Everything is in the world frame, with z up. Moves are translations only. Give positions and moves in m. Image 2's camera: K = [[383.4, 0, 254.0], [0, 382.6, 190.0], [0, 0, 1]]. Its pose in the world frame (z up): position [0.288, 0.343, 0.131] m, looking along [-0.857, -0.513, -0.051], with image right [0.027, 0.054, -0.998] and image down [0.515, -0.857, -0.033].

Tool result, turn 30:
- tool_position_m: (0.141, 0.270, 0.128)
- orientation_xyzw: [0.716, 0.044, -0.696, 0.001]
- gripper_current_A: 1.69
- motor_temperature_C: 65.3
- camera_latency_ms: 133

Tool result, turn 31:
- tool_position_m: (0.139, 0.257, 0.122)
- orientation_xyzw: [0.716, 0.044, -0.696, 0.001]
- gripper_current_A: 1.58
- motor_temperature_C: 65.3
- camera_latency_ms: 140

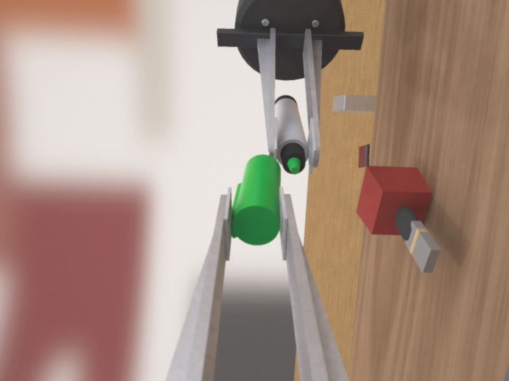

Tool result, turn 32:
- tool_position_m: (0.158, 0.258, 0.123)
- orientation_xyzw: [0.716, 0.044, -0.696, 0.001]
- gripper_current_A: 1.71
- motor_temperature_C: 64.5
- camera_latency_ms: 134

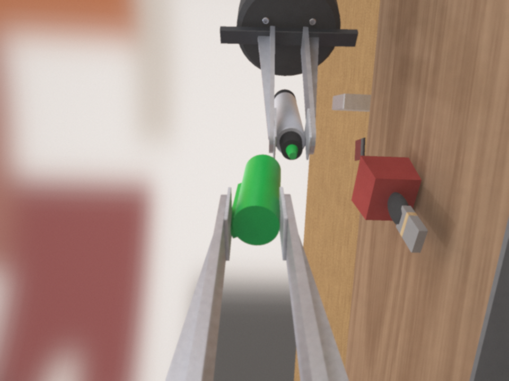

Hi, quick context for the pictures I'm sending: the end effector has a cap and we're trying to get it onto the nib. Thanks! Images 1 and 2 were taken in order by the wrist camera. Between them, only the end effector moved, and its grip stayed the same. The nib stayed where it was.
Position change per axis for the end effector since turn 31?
(0.019, 0.001, 0.001)
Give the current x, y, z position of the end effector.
(0.158, 0.258, 0.123)
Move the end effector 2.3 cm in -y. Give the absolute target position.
(0.158, 0.235, 0.123)
